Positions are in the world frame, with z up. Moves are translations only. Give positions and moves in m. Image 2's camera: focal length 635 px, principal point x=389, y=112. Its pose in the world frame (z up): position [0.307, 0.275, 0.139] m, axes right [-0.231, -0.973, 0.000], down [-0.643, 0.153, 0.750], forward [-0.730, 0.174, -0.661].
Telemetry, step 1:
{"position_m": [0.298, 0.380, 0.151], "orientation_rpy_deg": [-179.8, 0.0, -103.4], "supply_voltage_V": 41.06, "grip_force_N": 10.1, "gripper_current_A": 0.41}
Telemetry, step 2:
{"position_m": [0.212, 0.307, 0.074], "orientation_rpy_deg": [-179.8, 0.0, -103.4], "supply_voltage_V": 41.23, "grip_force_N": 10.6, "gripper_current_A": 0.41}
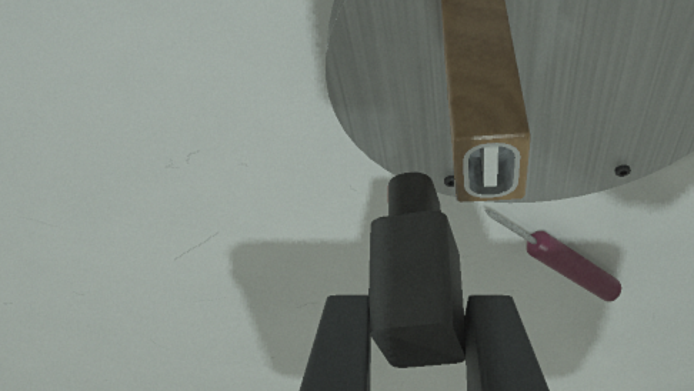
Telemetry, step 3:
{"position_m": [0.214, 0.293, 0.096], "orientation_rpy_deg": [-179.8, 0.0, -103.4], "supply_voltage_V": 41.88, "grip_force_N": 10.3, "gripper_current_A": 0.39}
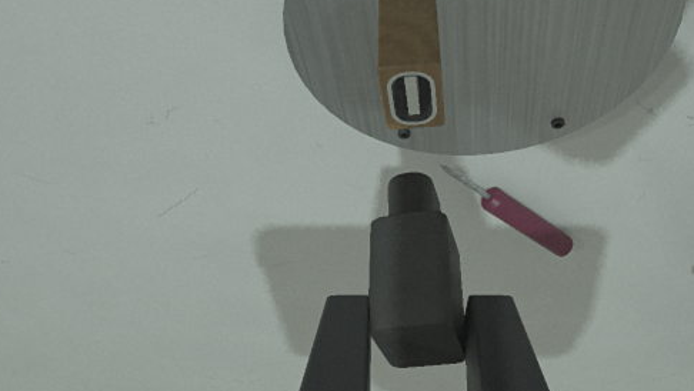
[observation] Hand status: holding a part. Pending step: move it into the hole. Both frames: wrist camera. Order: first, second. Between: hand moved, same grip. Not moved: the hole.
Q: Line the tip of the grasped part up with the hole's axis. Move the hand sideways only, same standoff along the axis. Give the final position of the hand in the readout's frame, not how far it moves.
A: [0.212, 0.293, 0.096]

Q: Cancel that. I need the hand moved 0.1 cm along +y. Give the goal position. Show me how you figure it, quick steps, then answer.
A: Now at [0.214, 0.293, 0.096]
Move by [0.000, 0.001, 0.000]
x: 0.214 + 0.000 = 0.214
y: 0.293 + 0.001 = 0.294
z: 0.096 + 0.000 = 0.096
Answer: [0.214, 0.294, 0.096]
